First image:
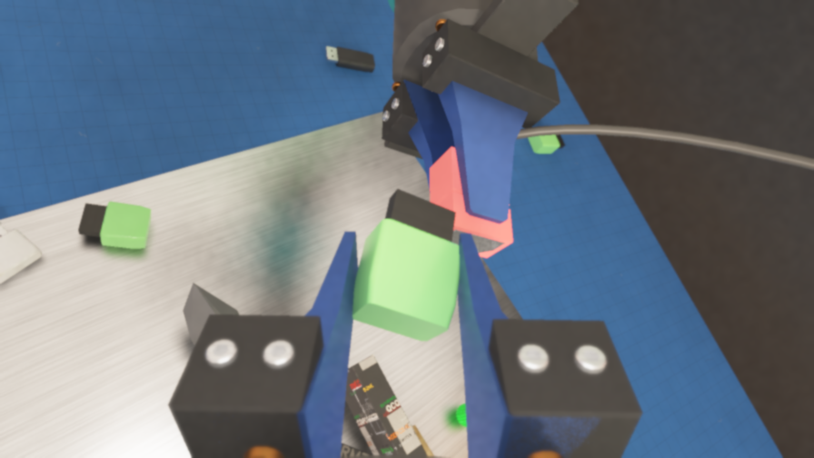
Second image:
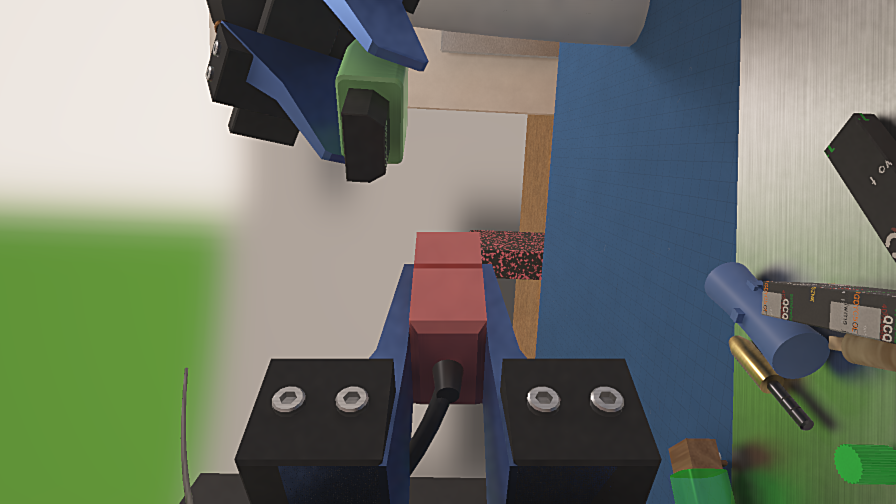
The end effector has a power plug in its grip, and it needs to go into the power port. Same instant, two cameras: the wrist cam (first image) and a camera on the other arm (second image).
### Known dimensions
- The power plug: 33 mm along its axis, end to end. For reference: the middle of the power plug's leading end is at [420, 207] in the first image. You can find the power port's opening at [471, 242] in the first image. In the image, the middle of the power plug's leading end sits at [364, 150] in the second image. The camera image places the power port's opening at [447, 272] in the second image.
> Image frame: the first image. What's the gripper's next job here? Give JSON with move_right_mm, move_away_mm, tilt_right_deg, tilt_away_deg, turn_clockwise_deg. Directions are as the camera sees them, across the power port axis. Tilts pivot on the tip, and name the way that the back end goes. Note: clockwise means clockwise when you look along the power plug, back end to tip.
{"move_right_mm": 14.8, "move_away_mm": 31.0, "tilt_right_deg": 8, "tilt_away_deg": 4, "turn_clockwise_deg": 4}
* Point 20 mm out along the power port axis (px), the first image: [474, 301]
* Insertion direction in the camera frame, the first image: [0.01, -0.88, 0.47]
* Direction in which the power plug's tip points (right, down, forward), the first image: [0.16, -0.84, 0.51]
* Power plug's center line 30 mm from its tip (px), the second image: [379, 84]
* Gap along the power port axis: 4.3 mm
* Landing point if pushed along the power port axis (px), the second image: [361, 159]
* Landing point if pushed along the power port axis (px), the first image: [420, 193]
